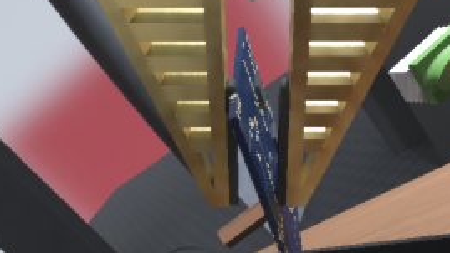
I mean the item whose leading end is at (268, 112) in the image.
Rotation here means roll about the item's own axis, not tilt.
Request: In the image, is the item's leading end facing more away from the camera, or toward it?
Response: away
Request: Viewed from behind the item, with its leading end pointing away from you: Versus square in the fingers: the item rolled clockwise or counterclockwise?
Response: counterclockwise
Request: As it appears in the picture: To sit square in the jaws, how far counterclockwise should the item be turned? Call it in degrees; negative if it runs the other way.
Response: -18.3
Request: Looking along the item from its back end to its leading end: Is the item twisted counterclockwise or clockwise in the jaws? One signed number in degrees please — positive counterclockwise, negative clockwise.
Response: 18.3
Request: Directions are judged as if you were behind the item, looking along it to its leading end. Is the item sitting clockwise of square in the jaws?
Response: no
